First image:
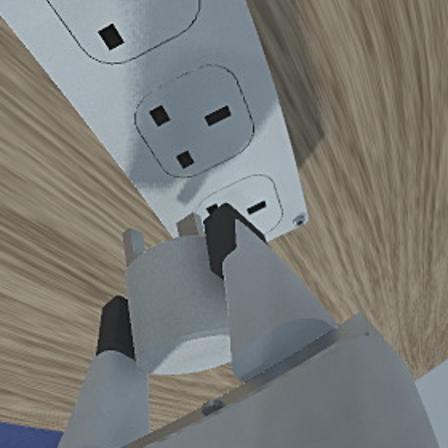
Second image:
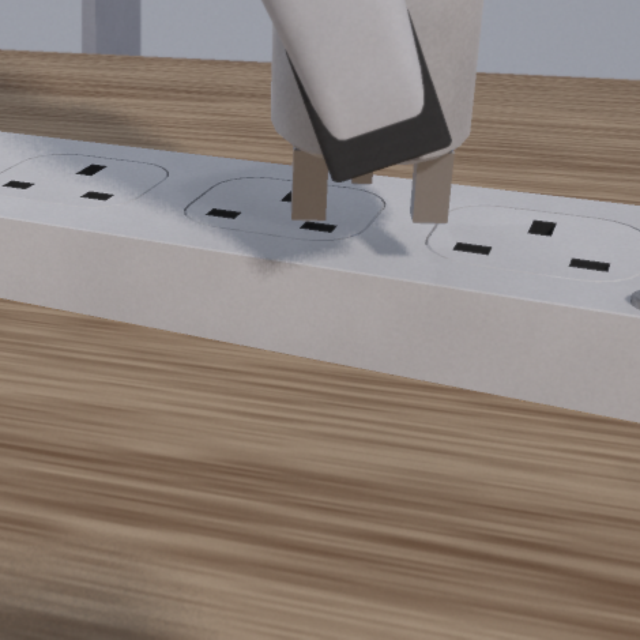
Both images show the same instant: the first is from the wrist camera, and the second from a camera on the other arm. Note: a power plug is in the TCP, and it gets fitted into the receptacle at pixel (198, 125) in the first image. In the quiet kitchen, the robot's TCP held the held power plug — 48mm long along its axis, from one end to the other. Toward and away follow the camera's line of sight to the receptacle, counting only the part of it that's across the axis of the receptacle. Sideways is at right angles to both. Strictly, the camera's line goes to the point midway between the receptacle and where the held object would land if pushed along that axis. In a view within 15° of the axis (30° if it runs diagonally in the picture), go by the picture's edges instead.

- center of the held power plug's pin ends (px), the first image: [172, 228]
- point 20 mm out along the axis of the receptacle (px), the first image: [219, 162]
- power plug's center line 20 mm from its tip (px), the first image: [182, 277]
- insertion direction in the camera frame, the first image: [-0.23, -0.78, 0.58]
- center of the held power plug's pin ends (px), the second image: [363, 194]
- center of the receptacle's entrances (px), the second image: [284, 206]
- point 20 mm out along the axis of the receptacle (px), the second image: [285, 121]
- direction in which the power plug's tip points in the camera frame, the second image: [0.03, 0.91, 0.41]
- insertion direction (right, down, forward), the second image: [0.03, 0.96, 0.26]
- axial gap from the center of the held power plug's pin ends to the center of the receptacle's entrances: 14.2 mm
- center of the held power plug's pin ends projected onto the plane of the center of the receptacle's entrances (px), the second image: [361, 262]
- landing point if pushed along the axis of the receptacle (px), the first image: [162, 202]

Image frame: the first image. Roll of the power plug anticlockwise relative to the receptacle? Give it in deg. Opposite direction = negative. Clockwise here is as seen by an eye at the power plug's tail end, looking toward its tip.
+21

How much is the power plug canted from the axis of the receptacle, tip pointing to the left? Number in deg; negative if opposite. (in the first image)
-8

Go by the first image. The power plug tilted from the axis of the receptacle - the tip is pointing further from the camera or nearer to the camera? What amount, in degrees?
nearer, 5 degrees

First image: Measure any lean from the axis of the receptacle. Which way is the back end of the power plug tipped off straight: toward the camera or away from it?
The back end is tipped away from the camera.

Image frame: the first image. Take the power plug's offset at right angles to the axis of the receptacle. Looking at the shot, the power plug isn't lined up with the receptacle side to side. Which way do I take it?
Right

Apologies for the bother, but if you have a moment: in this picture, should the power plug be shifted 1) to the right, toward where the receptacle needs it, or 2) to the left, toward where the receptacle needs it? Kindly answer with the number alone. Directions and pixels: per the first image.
1

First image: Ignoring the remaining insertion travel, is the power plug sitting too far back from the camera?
Yes.

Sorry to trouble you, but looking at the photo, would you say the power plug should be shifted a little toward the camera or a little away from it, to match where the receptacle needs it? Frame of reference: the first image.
toward

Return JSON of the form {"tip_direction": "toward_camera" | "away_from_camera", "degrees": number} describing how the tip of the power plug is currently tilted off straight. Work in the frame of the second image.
{"tip_direction": "away_from_camera", "degrees": 9}

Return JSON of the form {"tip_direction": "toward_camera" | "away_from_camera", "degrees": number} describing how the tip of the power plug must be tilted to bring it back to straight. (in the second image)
{"tip_direction": "toward_camera", "degrees": 9}
